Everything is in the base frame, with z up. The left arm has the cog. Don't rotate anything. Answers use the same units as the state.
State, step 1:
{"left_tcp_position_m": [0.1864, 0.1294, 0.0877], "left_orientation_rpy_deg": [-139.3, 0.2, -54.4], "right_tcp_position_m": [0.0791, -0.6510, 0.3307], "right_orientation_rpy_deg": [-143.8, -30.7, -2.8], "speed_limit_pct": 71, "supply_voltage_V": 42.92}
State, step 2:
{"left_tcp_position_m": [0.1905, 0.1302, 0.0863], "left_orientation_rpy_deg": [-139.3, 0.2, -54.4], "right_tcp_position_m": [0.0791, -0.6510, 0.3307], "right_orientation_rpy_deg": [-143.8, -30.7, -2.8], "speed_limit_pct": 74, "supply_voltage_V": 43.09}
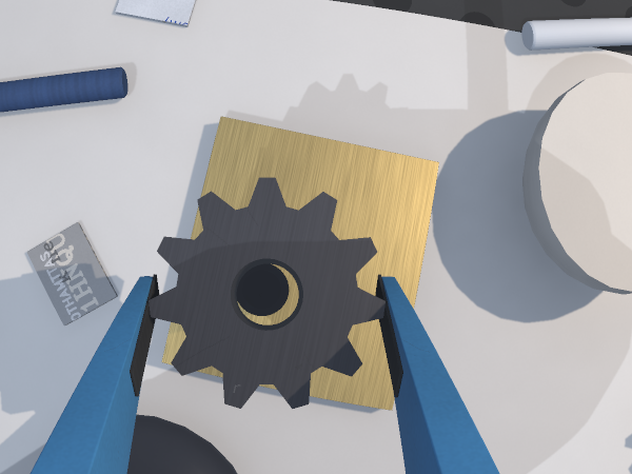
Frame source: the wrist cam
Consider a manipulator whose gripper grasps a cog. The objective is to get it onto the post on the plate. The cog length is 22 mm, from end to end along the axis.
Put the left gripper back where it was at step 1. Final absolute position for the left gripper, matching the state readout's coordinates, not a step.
[0.1864, 0.1294, 0.0877]
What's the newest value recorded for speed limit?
74%
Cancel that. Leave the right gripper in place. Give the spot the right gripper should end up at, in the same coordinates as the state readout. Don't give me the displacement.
[0.0791, -0.6510, 0.3307]
